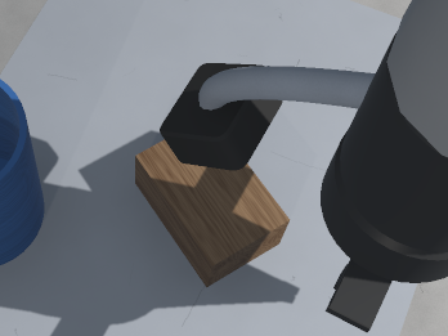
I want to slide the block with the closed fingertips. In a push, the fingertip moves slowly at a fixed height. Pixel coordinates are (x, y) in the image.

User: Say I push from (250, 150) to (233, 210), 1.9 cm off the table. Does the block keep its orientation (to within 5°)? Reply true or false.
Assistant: false
